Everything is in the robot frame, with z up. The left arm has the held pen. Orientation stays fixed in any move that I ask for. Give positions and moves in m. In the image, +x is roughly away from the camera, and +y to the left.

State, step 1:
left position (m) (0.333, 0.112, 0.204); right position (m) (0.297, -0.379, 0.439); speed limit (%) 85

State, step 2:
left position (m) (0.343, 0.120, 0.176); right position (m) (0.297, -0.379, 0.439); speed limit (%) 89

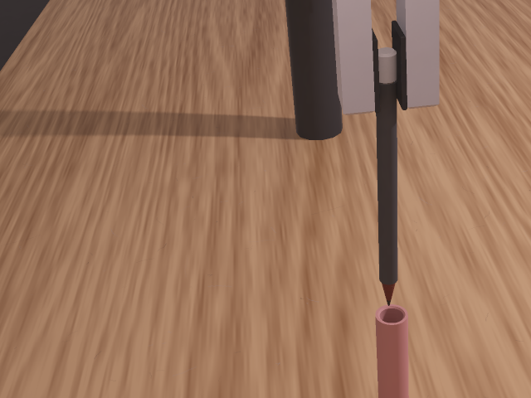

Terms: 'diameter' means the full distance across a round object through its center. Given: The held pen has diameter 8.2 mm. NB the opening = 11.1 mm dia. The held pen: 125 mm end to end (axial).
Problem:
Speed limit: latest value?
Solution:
89%
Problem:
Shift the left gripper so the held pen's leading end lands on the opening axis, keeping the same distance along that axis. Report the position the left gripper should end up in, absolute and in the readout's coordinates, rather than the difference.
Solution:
(0.346, 0.119, 0.176)
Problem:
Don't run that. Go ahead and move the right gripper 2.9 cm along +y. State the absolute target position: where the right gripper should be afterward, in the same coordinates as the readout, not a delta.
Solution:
(0.297, -0.350, 0.439)
